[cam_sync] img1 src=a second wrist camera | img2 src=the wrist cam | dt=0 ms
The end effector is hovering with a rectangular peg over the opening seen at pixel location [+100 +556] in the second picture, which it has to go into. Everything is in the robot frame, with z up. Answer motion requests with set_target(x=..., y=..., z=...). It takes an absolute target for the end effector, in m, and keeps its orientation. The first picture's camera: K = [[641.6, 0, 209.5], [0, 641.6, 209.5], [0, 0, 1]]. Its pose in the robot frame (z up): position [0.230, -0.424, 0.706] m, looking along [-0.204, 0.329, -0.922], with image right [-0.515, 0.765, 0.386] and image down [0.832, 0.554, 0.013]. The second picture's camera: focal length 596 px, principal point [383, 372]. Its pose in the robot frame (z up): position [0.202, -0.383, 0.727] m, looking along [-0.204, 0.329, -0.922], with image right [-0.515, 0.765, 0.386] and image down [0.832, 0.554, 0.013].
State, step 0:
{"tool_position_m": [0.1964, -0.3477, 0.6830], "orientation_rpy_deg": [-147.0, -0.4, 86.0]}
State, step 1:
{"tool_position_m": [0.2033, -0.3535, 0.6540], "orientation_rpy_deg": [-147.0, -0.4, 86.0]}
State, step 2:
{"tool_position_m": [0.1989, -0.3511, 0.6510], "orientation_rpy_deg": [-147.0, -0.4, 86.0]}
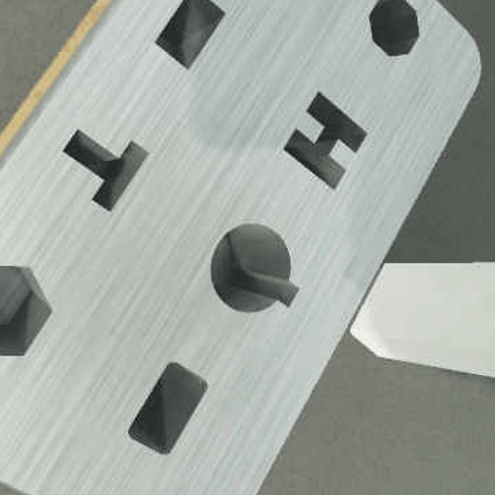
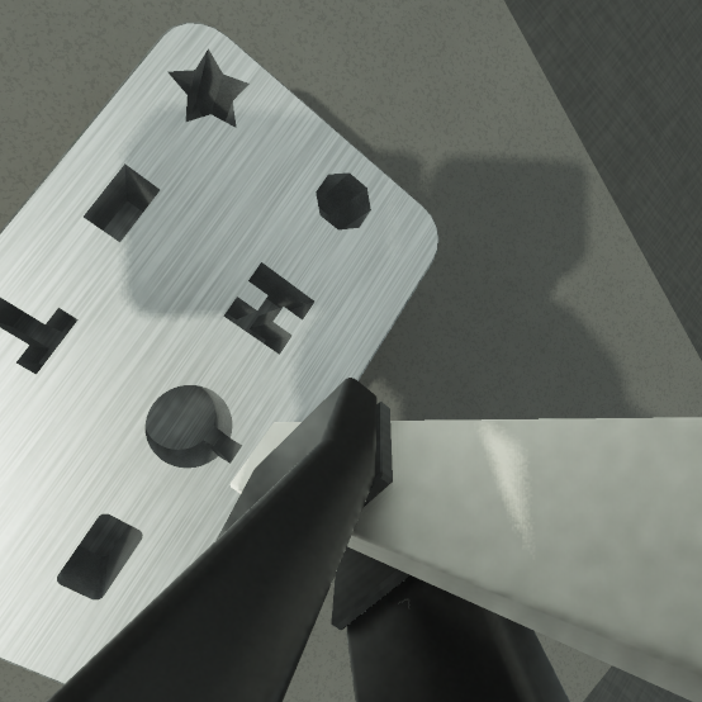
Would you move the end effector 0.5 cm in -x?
set_target(x=0.1939, y=-0.3511, z=0.6510)
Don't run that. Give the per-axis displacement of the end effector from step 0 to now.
[0.0025, -0.0034, -0.0320]
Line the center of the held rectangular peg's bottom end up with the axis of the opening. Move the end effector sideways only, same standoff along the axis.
set_target(x=0.2351, y=-0.3644, z=0.6510)
